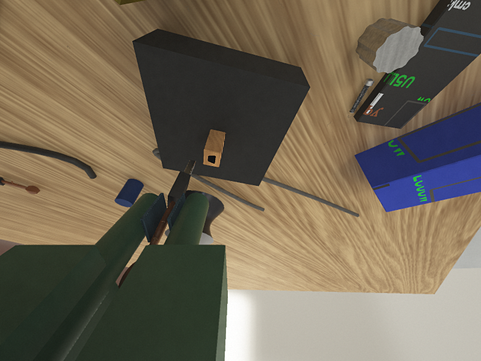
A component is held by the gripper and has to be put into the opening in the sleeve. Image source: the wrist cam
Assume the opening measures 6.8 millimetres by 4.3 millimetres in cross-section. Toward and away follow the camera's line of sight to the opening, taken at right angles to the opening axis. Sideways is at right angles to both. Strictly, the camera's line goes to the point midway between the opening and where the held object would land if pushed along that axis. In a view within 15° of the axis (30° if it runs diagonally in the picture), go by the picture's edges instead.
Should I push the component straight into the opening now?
No. Tilt the component's back end 4° right and 5° closer to the camera, pivoting on its tip. Roll it 11° counterclockwise, as seen from its back end. Shift the component 0.0097 m right and 0.0050 m closer to the camera. Then slide it straight in.
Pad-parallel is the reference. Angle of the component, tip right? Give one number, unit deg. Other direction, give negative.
11
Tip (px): [192, 162]
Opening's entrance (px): [211, 159]
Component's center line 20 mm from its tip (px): [178, 192]
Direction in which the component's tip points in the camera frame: [0.18, -0.78, 0.59]
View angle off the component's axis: 55°
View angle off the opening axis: 47°
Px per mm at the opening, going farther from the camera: 1.2
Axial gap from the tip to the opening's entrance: 0.0026 m
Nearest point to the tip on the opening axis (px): [210, 162]
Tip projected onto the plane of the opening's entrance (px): [193, 159]
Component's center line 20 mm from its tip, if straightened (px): [181, 191]
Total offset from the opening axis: 0.0109 m
